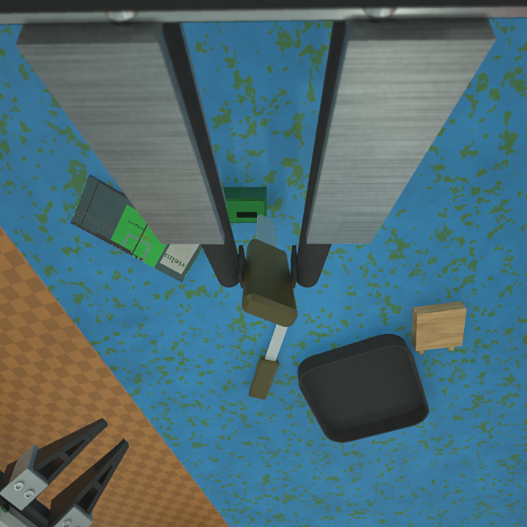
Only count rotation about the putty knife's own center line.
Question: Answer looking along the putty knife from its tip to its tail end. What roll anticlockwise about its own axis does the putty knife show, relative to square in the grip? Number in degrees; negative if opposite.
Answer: +26

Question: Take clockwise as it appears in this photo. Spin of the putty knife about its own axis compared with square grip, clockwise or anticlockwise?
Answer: clockwise
